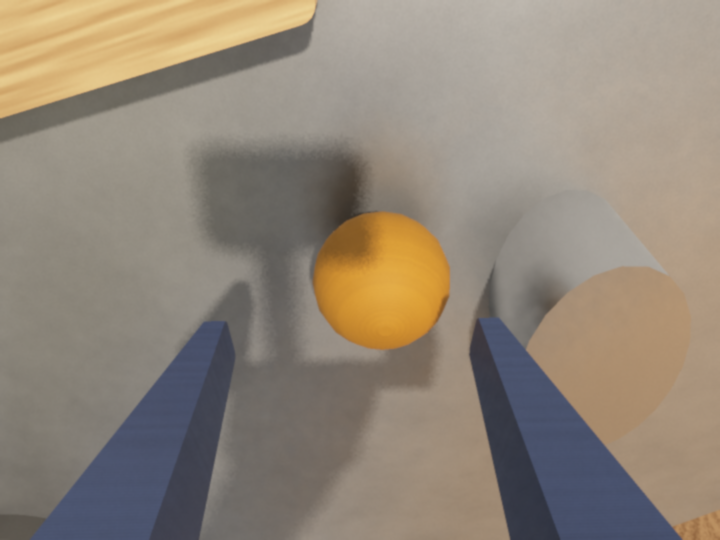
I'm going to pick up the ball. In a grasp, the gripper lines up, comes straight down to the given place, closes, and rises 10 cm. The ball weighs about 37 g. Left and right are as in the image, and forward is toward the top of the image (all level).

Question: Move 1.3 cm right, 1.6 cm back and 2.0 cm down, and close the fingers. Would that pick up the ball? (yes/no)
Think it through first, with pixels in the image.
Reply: Open fingertips: [292, 321] and [492, 319]
Their height above the table: 4.4 cm
Way in: clear.
The fingers overlap it by 0.5 cm from their tips.
They meet a corner or a slope.
That's too steep for friction to hold.
Answer: no

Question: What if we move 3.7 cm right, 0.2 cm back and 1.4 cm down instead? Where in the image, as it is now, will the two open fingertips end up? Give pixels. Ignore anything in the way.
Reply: [365, 306] and [583, 304]

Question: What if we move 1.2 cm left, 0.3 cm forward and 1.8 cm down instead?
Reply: [200, 286] and [421, 284]

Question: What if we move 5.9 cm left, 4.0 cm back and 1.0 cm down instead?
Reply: [86, 397] and [279, 394]
